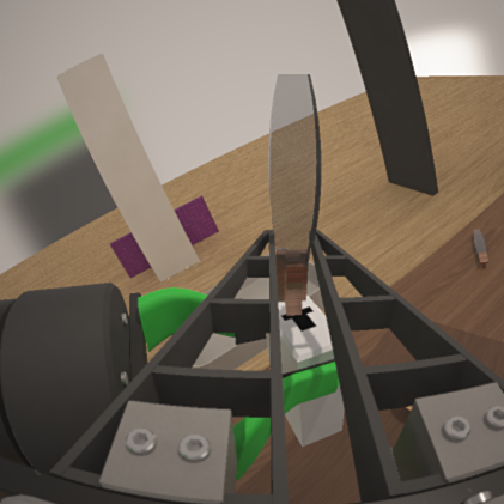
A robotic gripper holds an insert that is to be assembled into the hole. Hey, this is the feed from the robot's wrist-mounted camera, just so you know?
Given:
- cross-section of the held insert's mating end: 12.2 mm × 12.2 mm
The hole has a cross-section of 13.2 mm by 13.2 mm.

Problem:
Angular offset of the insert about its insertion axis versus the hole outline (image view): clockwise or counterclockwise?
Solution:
clockwise
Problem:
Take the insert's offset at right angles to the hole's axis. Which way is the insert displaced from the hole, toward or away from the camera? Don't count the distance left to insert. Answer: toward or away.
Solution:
away
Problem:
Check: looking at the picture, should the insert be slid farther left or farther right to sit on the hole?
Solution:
Farther right
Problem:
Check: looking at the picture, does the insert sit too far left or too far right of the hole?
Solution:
Too far left
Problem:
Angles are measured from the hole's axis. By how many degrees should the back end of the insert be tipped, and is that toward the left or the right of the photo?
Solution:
4°, toward the left.
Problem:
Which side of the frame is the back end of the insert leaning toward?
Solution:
Right
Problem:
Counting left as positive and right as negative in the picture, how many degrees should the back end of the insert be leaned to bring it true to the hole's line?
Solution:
4°
